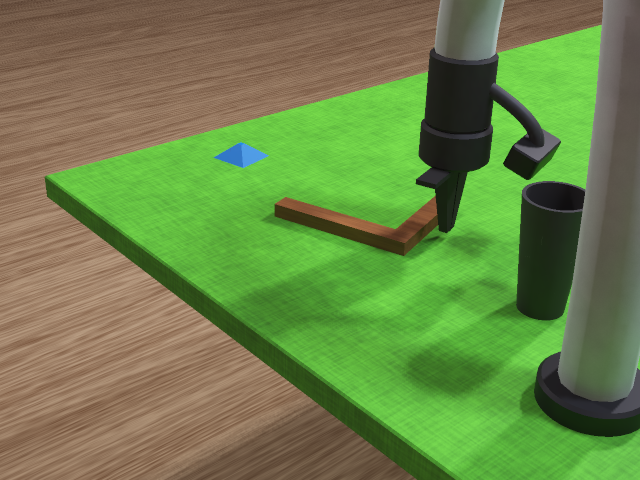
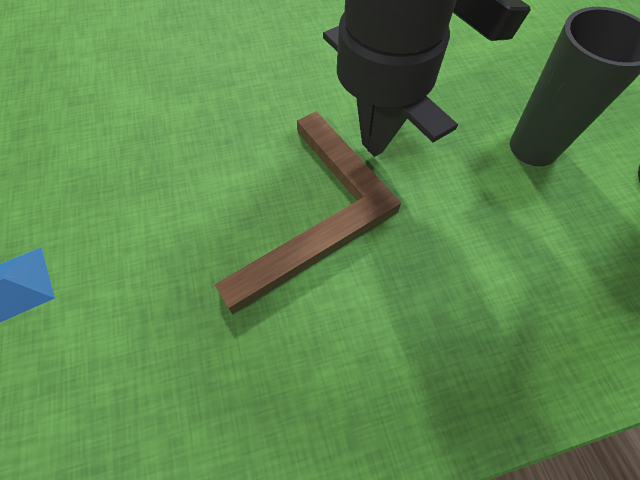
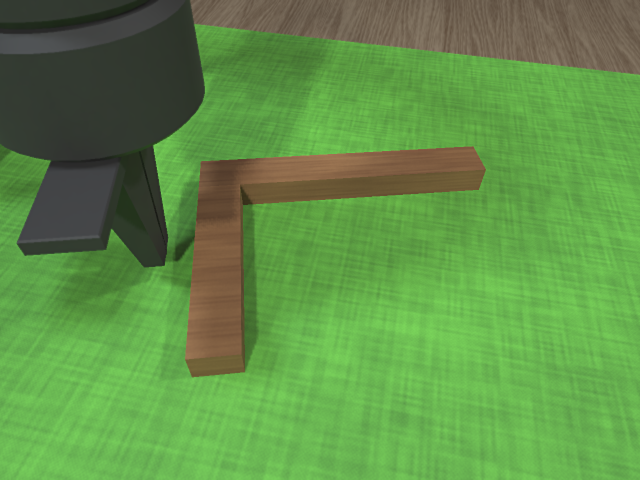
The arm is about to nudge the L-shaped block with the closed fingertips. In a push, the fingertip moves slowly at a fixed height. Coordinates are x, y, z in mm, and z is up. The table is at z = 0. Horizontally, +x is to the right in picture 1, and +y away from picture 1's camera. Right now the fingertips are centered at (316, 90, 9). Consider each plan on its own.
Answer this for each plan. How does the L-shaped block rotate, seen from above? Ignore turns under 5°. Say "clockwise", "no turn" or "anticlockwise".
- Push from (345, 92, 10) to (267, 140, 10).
anticlockwise
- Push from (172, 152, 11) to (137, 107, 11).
anticlockwise
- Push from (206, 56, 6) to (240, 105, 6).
no turn
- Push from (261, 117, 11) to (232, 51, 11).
clockwise
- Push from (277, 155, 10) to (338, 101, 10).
clockwise
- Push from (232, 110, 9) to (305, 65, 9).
no turn
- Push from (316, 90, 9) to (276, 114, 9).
anticlockwise
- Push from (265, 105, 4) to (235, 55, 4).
clockwise
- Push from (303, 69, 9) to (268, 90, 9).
no turn
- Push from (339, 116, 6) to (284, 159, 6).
anticlockwise
